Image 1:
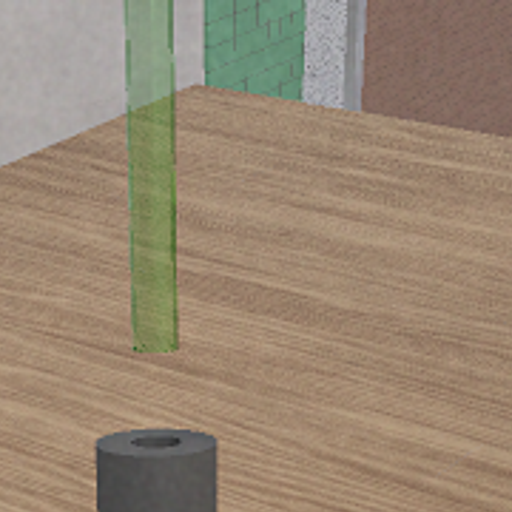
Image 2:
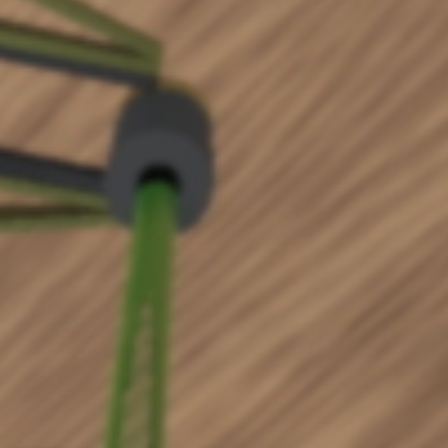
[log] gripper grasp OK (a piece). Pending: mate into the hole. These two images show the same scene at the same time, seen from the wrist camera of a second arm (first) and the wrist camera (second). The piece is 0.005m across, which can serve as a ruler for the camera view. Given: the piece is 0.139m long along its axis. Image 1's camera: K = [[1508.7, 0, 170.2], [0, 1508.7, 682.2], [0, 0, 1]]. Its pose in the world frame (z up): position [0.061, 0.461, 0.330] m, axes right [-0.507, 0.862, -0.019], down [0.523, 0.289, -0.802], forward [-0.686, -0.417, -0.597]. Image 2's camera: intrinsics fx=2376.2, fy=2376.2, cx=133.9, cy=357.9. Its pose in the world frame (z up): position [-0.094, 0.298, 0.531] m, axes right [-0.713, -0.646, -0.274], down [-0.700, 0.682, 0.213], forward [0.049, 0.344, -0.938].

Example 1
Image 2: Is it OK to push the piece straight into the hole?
Yes. It's lined up and straight, so push it straight in.
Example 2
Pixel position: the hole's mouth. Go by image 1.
[156, 441]
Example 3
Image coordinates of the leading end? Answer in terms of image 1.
[154, 349]
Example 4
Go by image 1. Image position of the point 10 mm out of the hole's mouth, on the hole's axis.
[154, 350]
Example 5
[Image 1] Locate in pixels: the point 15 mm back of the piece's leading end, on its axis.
[152, 204]
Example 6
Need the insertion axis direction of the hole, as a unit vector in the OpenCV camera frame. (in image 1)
[0.01, 0.93, 0.38]
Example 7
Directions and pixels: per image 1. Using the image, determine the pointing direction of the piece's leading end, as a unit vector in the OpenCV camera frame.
[0.01, 0.93, 0.38]
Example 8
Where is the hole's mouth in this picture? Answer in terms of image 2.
[158, 185]
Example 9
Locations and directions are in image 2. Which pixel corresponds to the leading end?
[157, 203]
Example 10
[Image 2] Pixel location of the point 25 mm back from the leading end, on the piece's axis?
[152, 251]
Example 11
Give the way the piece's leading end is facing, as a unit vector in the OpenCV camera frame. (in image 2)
[0.03, -0.28, 0.96]
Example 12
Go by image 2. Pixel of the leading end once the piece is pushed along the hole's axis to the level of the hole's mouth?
[158, 185]
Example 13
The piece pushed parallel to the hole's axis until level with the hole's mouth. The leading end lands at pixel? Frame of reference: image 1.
[156, 441]
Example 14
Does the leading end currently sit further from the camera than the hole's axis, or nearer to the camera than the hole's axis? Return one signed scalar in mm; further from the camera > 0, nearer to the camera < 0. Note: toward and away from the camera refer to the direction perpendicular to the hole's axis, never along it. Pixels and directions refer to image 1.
0.0
